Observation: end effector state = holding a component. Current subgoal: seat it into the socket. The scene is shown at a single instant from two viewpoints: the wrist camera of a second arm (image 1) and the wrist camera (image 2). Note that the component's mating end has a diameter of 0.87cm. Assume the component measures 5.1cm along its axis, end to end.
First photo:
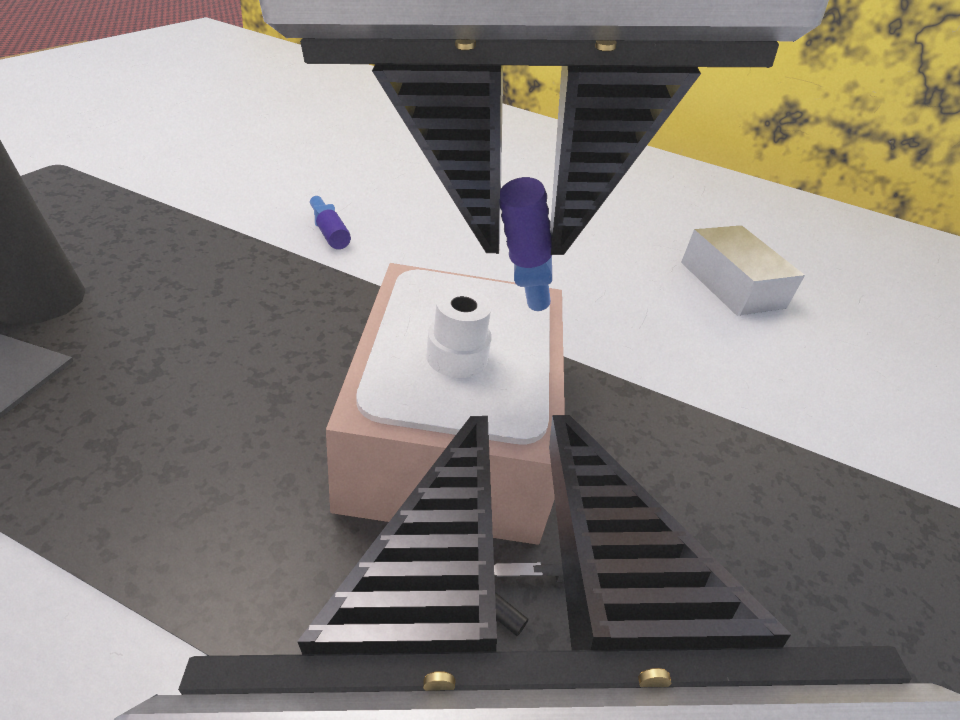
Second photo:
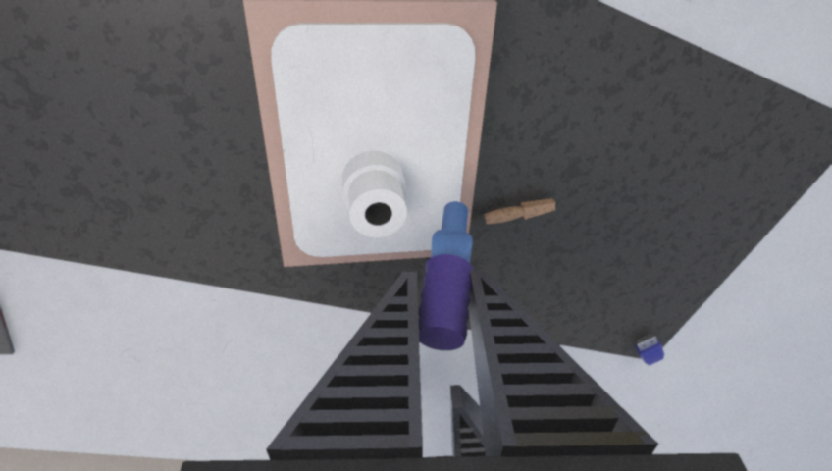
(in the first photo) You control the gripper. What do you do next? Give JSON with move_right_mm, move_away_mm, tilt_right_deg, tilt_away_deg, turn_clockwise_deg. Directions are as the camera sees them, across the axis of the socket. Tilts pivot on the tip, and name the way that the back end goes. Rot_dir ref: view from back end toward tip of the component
{"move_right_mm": -27.0, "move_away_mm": -3.9, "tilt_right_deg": 15, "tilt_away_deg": 16, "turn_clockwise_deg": 0}
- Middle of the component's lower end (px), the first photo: (539, 302)
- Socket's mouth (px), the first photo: (464, 304)
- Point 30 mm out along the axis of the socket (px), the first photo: (473, 232)
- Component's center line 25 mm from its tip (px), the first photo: (531, 254)
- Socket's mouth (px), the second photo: (378, 214)
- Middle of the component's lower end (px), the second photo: (456, 209)
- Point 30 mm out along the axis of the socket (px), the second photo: (387, 267)
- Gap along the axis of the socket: 4 mm
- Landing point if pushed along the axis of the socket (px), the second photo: (453, 203)
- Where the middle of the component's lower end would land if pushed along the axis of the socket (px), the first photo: (537, 311)
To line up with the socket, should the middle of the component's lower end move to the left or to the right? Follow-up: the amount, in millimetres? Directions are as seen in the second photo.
27 mm left
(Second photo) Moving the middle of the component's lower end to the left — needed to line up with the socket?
Yes
